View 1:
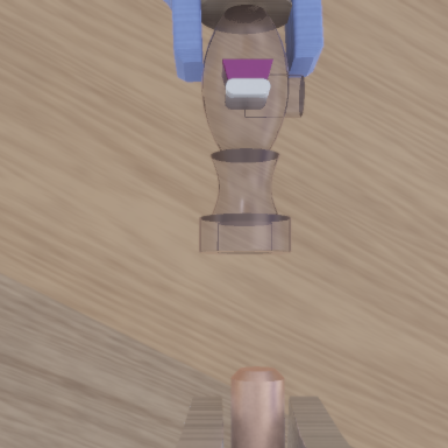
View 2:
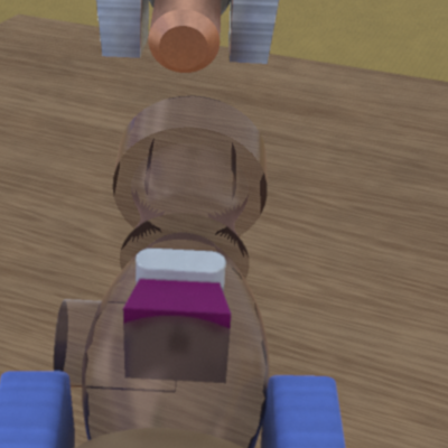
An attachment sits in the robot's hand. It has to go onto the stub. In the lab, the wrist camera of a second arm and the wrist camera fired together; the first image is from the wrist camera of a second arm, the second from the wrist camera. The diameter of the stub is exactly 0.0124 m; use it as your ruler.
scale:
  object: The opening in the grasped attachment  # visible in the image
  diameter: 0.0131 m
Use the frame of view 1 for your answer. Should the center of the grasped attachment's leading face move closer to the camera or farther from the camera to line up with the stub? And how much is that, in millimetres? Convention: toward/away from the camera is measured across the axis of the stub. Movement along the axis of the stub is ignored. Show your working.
View 1: leading end at (244, 253), stub at (257, 369)
View 2: leading end at (192, 157), stub at (183, 47)
Let g be the gap along the axis, d the offset away from view 1's camera, and s the offset to the right in view 1
s ≈ -3.0 mm
In view 1 it looks 27.1 mm out along the axis: 0.99 g + 0.13 d = 27.1
In view 2 it looks 15.9 mm out along the axis: 0.49 g + 0.87 d = 15.9
Solving: g = 27.0 mm, d = 3.1 mm
Answer: Closer, 3.1 mm

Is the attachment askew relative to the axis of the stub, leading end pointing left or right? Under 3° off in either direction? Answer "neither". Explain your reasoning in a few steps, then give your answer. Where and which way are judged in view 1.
Leading end at (244, 253)
50 mm back along its center line: (245, 42)
If it were straight, that would be at (244, 42)
The difference has a component of 0.7 px right
At about 4.2 px/mm, that's 0.7 / 4.2 = 0.2 mm
Its tail end leans asin(0.2 / 50) = 0° that way
Answer: neither

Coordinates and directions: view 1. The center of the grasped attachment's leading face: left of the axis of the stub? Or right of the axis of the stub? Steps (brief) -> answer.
Leading end at (244, 253), stub at (257, 369)
Gap along the axis ≈ 26.9 mm
Pushed straight on, it lands at (244, 367)
Its miss has a component of 12.7 px left
Scale that way ≈ 4.29 px/mm
Offset = 12.7 / 4.29 = 3.0 mm
Answer: Left
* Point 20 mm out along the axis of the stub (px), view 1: (257, 282)
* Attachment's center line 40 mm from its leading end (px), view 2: (176, 367)
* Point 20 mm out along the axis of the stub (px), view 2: (176, 111)
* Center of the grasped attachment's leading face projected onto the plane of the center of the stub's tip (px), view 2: (198, 65)
